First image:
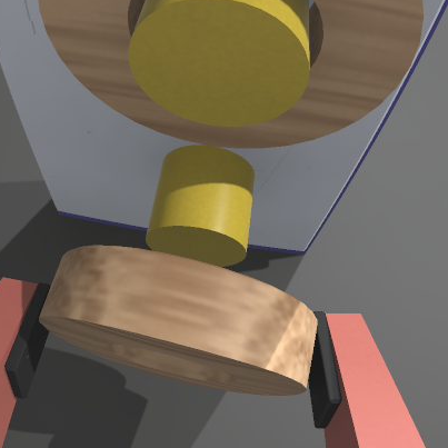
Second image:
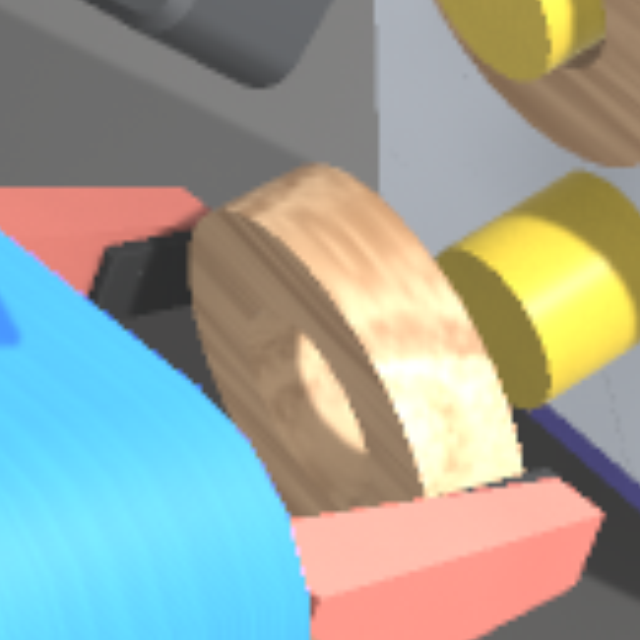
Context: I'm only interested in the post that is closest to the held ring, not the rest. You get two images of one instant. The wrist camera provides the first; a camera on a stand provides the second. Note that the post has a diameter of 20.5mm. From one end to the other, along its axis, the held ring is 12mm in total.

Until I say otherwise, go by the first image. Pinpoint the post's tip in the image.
(195, 248)

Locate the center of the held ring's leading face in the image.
(186, 302)

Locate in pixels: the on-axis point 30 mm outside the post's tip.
(170, 396)

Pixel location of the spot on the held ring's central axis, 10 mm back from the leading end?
(172, 354)

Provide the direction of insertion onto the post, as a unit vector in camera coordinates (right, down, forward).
[0.14, -0.78, 0.62]

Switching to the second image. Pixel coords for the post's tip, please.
(490, 329)

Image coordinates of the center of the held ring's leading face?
(400, 359)

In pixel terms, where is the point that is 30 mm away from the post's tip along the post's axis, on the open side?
(278, 463)

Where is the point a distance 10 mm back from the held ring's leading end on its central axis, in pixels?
(324, 400)

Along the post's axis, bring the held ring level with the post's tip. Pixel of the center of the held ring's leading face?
(490, 303)

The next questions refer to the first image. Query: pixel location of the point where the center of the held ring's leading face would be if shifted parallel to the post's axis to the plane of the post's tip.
(197, 240)

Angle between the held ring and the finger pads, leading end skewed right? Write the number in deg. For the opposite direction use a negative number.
9

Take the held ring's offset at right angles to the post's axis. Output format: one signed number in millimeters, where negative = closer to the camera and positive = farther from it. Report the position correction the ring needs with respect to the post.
4
